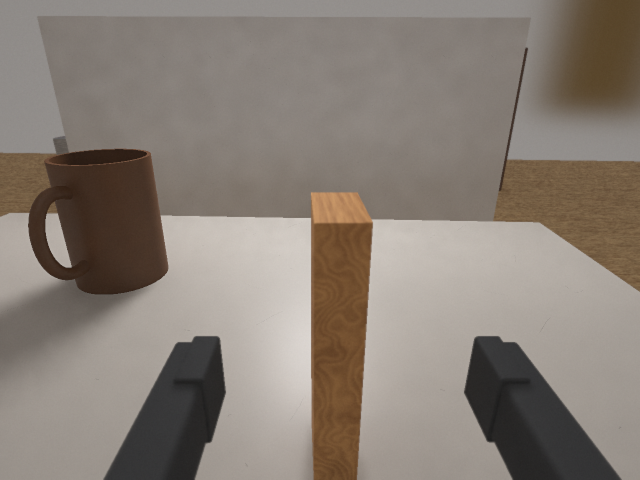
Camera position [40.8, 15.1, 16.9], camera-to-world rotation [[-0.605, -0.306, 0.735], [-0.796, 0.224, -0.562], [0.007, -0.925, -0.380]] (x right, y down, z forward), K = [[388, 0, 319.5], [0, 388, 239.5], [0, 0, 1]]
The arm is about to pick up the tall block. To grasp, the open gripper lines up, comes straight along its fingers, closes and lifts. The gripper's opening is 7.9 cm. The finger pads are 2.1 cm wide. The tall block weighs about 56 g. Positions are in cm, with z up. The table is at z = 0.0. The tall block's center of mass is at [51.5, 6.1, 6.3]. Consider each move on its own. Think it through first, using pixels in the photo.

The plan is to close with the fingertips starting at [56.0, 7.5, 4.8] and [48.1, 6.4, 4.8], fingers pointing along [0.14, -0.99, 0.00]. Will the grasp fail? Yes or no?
Open fingertips: [257, 332] and [382, 420]
Their height above the table: 4.8 cm
Way in: clear.
The fingers overlap it by 1.2 cm from their tips.
They meet a corner or a slope.
That's too steep for friction to hold.
Answer: Yes

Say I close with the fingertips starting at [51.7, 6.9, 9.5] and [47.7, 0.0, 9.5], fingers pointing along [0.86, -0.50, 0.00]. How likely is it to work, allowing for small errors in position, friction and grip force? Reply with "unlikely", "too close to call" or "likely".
Open fingertips: [317, 279] and [503, 269]
Their height above the table: 9.5 cm
Way in: a finger hits the tall block at [321, 325].
Answer: unlikely

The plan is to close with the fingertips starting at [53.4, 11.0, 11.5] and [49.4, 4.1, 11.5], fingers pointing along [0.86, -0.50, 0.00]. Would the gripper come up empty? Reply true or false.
Open fingertips: [195, 244] and [412, 236]
Their height above the table: 11.5 cm
Way in: clear.
The fingers overlap it by 1.2 cm from their tips.
Width at the pads: 2.1 cm
Once gripped, the pads press on it head-on.
Weight: about 56 g
Center of mass: [334, 342]
The pads can hold that.
Answer: false

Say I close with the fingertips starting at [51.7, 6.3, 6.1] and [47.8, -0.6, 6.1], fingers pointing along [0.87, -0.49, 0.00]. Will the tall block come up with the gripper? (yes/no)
Open fingertips: [328, 345] and [496, 332]
Their height above the table: 6.1 cm
Way in: a finger hits the tall block at [335, 355].
Answer: no
